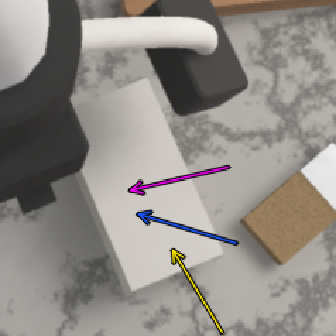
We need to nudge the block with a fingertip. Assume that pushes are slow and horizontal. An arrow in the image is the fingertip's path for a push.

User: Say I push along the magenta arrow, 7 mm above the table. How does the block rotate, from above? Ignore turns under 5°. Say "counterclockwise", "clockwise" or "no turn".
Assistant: no turn
